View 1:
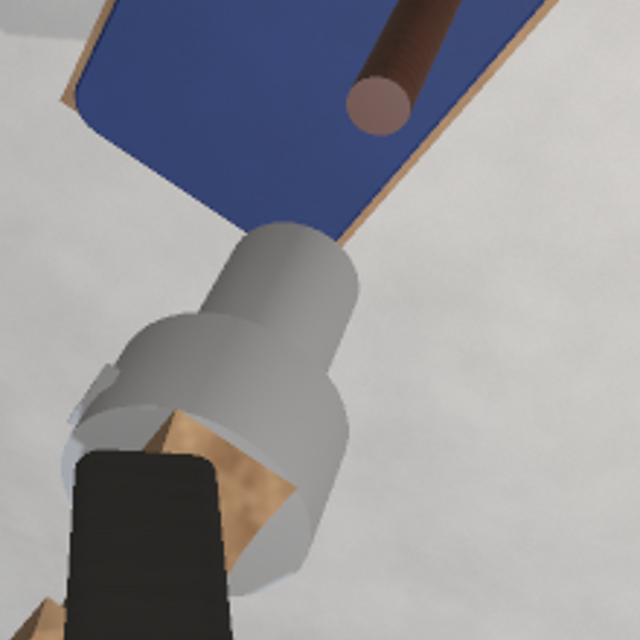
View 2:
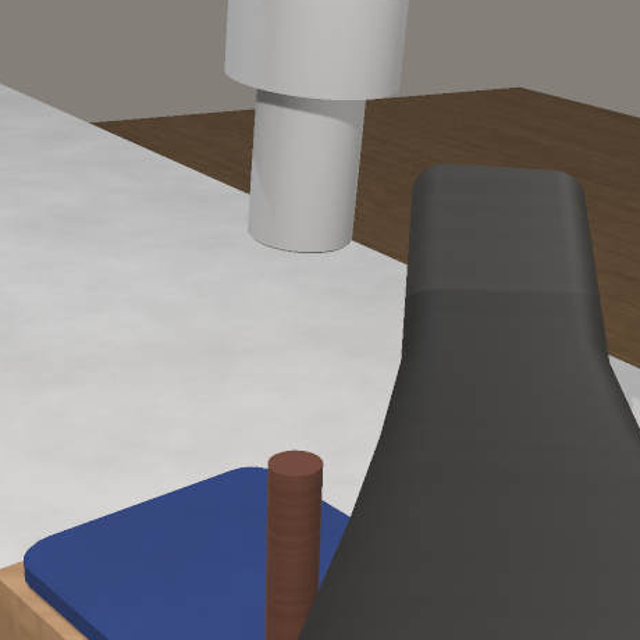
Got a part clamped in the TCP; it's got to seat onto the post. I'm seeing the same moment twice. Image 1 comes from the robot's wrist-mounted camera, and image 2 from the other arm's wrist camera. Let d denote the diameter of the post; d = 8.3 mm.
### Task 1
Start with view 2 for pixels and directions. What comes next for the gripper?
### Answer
Tilt the part's back end 3° left and 3° farther from the camera, pivoting on its leading end. Then slide it straight on.
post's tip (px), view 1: [378, 106]
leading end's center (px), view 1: [293, 278]
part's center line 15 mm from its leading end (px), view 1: [251, 363]
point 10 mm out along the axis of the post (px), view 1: [357, 148]
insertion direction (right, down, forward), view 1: [0.39, -0.69, 0.60]
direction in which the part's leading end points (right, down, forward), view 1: [0.38, -0.65, 0.66]
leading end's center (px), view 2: [300, 235]
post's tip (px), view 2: [295, 463]
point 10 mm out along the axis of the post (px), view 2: [297, 403]
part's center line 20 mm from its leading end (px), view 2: [311, 95]
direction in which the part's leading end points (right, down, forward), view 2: [-0.13, 0.92, 0.38]
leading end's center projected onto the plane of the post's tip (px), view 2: [294, 462]
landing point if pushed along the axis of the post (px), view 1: [377, 108]
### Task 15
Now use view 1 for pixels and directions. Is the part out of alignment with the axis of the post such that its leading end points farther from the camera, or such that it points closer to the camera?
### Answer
farther
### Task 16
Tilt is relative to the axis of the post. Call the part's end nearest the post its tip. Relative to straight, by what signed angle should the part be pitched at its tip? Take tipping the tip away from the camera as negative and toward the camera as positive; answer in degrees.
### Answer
+4°
